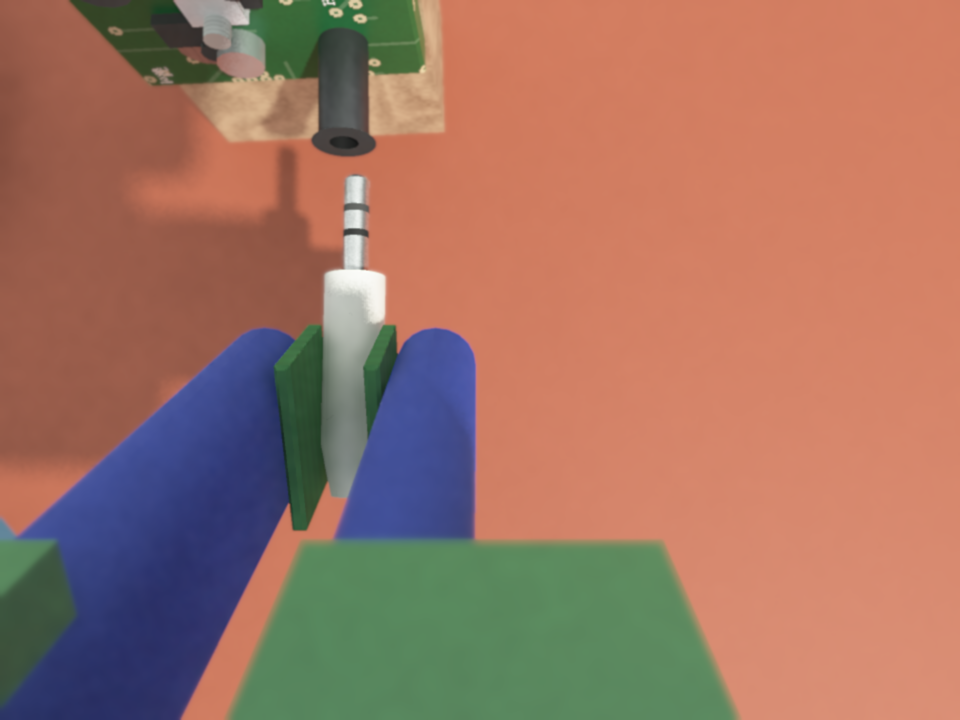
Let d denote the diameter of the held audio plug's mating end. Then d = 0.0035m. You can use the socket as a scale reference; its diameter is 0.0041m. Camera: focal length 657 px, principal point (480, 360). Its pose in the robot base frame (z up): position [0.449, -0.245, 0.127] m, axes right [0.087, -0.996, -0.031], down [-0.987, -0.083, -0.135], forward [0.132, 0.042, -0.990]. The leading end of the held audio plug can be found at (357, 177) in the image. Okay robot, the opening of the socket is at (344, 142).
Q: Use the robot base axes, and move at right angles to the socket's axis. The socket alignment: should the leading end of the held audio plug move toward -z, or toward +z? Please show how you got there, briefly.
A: Move to the right ≈ -1.8 mm, along [0.12, -0.97, -0.22]
Move away from the viewer ≈ -0.2 mm, along [-0.03, 0.22, -0.98]
z: -1.8 × -0.22 + -0.2 × -0.98 = 0.6 mm
So: +z

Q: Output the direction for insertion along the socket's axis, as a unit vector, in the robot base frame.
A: [0.99, 0.12, 0.00]

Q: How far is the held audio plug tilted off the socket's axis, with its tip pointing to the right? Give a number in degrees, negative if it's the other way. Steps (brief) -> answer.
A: Tip at (357, 177)
30 mm back along its center line: (353, 392)
If it were straight, that would be at (358, 391)
The difference has a component of 5.8 px to the left
At about 7.58 px/mm, that's 5.8 / 7.58 = 0.8 mm
Its tail end leans asin(0.8 / 30) = 2° that way, so its tip points to the right
So: 2

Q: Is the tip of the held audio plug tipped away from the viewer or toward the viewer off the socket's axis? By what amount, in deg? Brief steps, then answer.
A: If it were straight, the held audio plug would be seen about 67° from end-on
It's seen about 70° from end-on
Its tail end leans 70 - 67 = 3° away from the viewer, so its tip points toward the viewer
So: Toward, 3°

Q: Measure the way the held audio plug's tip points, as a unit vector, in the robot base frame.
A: [1.00, 0.08, 0.05]
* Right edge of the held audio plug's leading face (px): (366, 177)
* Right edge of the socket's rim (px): (358, 143)
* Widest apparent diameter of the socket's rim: 30 px
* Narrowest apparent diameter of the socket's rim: 13 px
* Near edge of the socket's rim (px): (343, 135)
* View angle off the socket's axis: 64°
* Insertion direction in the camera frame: [-0.03, -0.99, 0.14]
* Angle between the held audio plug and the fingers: 65°
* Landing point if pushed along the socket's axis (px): (356, 144)
